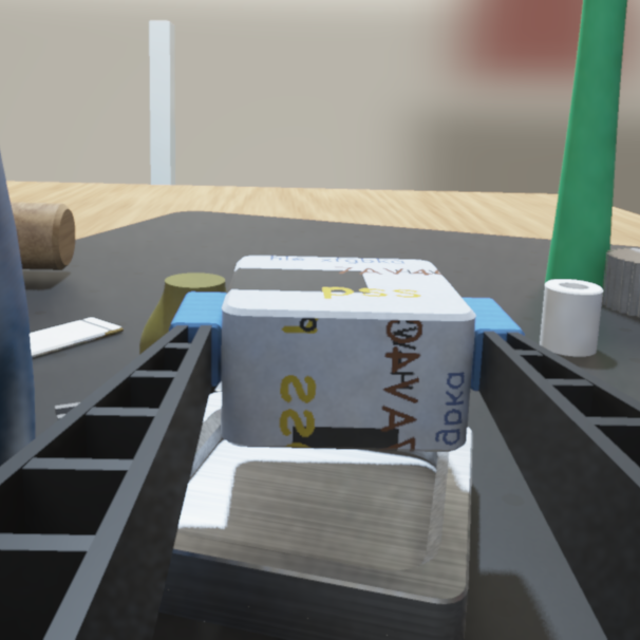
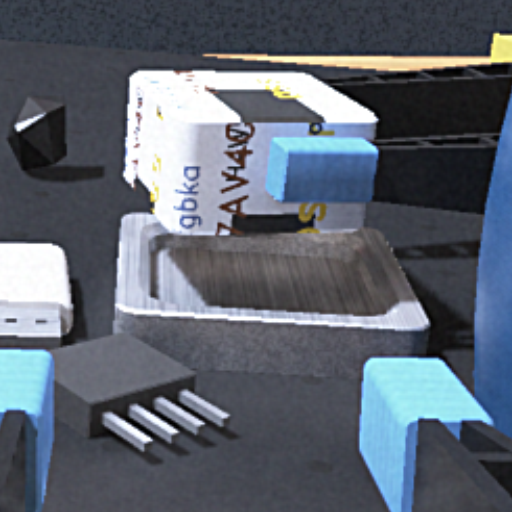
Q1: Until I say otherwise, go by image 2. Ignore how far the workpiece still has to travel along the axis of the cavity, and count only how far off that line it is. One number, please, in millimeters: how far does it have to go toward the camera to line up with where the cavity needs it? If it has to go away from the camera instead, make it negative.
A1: +3.4 mm
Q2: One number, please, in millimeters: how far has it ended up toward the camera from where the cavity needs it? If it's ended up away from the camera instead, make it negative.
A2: -3.4 mm
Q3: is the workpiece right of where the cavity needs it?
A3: no
